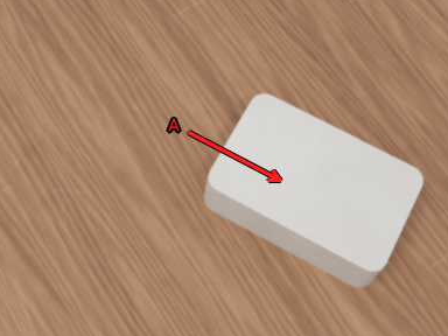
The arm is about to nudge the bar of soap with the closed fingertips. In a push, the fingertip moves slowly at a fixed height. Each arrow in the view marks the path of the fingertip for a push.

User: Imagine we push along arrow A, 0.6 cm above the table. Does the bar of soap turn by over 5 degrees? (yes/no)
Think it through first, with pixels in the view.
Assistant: The push goes from (189, 132) to (279, 179).
In the view, it goes mostly right.
The center of mass is at (310, 188). Projected to the push's height, it's at (308, 194).
The push's line passes through the center of mass.
Pushing right, through the center of mass, slides it with almost no turn.
Answer: no
